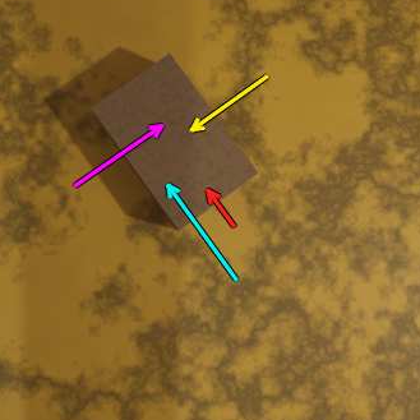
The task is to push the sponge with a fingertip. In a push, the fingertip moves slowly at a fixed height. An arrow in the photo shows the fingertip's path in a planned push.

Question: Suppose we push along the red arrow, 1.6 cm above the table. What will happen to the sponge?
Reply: It slides along with almost no turn.
